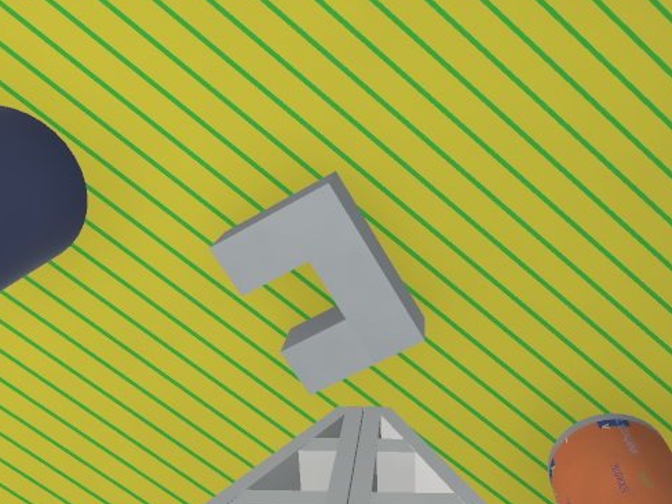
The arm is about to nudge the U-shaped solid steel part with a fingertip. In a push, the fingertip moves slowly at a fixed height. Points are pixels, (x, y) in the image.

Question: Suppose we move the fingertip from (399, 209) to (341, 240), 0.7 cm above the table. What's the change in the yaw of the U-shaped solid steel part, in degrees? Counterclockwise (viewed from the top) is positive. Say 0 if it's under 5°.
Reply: 22

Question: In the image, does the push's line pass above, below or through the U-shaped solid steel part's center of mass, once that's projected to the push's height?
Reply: Above it

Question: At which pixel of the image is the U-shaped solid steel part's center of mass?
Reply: (329, 281)

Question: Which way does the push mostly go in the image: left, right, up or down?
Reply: left
